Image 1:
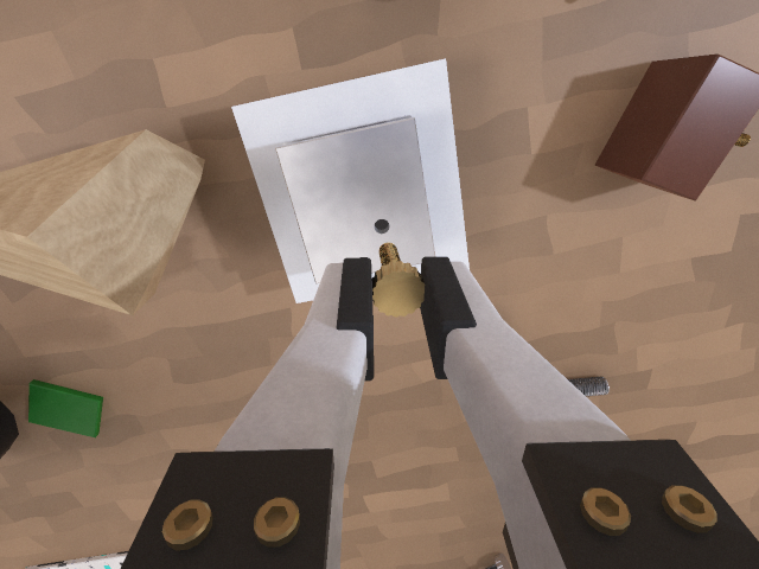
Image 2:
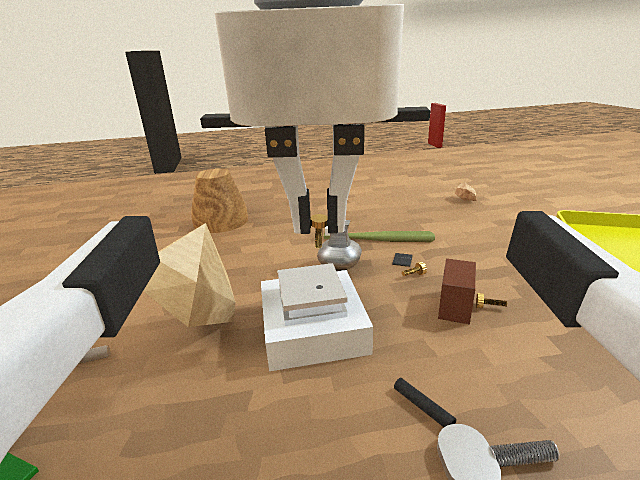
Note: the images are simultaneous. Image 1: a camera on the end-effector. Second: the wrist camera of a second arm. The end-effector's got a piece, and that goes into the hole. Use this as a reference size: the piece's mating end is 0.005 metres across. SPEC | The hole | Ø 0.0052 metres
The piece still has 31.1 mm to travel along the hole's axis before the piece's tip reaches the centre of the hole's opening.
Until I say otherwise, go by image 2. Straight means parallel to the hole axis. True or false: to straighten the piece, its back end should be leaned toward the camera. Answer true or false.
false
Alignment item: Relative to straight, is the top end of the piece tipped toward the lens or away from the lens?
The top end is tipped 5.5° toward the lens.
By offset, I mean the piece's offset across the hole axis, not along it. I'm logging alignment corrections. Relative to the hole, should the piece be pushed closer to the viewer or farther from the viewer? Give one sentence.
It should be pushed closer to the viewer.
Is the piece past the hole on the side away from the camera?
Yes
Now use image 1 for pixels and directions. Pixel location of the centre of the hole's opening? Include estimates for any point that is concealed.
(381, 226)
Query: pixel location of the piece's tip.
(387, 250)
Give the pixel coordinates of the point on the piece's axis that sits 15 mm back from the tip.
(395, 278)
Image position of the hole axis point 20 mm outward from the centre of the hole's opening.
(383, 246)
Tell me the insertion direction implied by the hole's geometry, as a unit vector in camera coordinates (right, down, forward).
[-0.02, -0.43, 0.90]
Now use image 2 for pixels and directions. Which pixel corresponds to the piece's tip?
(318, 246)
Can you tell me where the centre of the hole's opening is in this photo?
(319, 287)
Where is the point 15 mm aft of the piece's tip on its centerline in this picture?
(318, 227)
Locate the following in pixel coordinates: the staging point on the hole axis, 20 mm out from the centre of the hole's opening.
(318, 262)
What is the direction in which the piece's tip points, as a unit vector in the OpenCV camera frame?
[-0.03, 0.85, 0.53]
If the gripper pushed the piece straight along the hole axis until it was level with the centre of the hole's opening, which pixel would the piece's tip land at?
(320, 284)
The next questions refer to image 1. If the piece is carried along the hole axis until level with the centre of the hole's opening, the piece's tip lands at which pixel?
(383, 217)
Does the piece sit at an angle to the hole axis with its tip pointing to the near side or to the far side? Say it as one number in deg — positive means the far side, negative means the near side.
-5.7
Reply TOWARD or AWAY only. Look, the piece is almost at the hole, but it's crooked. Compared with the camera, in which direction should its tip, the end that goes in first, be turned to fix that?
AWAY
